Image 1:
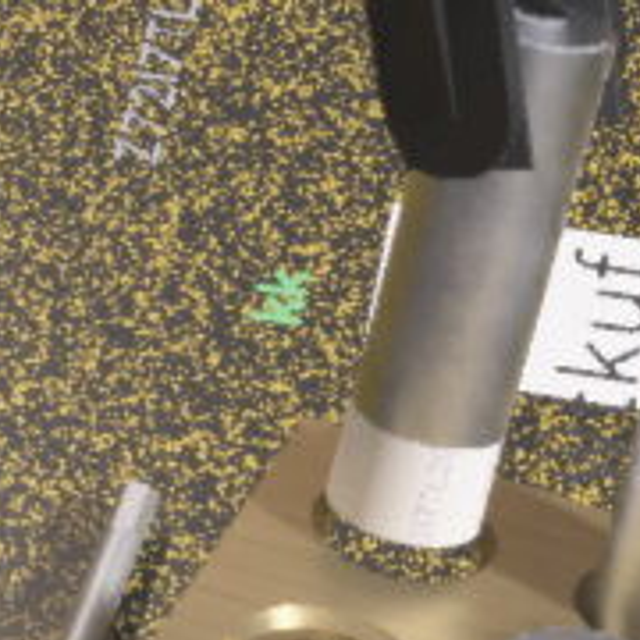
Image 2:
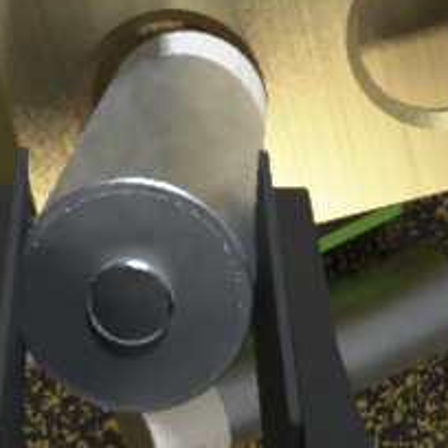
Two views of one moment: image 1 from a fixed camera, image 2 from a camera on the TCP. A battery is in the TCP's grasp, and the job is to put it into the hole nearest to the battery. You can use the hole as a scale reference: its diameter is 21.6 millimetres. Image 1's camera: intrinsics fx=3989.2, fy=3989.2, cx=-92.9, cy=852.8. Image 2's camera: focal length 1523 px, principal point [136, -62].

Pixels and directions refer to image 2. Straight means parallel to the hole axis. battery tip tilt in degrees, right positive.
6
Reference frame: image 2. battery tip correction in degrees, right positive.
-6
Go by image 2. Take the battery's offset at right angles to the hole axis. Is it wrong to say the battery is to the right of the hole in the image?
No
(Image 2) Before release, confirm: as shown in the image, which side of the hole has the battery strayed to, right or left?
Right
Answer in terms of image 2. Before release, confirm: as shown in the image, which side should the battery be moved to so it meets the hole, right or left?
Left
